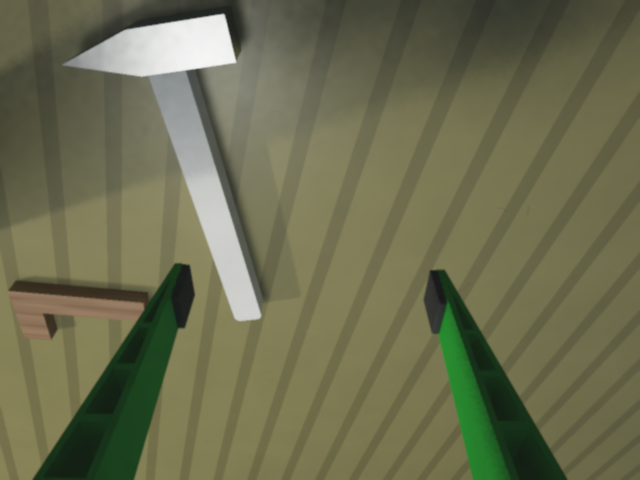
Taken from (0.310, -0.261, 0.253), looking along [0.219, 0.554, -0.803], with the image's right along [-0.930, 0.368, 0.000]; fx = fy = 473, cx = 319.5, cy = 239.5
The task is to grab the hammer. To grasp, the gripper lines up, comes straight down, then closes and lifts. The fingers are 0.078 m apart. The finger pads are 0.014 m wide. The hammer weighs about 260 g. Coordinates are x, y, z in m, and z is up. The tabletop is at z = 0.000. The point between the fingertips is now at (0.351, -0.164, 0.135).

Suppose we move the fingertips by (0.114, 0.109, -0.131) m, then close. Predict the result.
It swings in the fingers, since they grip too far from its center of mass.

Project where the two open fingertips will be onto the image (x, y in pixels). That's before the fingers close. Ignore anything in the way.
(173, 307) and (279, 310)

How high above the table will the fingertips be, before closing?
0.004 m

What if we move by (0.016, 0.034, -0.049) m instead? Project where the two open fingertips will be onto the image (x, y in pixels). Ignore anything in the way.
(223, 270) and (391, 274)

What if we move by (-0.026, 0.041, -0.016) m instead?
(313, 306) and (509, 311)

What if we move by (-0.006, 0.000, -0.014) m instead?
(215, 249) and (434, 254)

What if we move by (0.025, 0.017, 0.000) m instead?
(158, 330) and (371, 334)

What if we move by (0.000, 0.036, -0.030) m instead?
(252, 291) and (433, 295)

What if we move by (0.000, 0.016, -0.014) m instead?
(223, 284) and (429, 289)

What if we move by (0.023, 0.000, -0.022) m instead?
(153, 257) and (358, 262)
